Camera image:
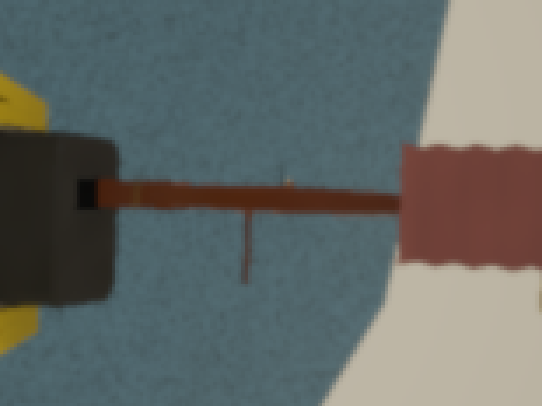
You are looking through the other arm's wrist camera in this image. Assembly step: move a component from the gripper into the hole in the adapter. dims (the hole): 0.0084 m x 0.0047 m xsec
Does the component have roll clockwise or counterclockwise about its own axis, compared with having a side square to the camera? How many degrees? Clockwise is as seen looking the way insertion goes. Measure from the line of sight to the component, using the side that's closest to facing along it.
Unclear from this view: probably between 16° clockwise and 15° counterclockwise. A closer look or another angle would help.

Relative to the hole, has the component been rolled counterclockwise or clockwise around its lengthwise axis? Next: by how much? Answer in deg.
Can't tell exactly from this view: probably between 24° clockwise and 7° counterclockwise. I'd look again from closer, or from another side.

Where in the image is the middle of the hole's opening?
(88, 193)

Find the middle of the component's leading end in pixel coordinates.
(107, 193)

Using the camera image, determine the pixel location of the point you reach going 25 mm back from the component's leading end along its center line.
(277, 199)

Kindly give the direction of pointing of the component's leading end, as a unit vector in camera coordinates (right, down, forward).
[-0.91, -0.03, 0.42]

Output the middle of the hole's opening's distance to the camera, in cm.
19.0 cm

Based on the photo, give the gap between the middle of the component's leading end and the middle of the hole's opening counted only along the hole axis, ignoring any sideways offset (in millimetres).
2.9

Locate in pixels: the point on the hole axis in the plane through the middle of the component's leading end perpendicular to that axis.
(107, 194)

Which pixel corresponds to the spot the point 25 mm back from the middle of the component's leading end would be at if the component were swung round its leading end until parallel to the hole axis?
(277, 199)

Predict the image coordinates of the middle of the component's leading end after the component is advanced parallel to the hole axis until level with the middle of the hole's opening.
(88, 192)
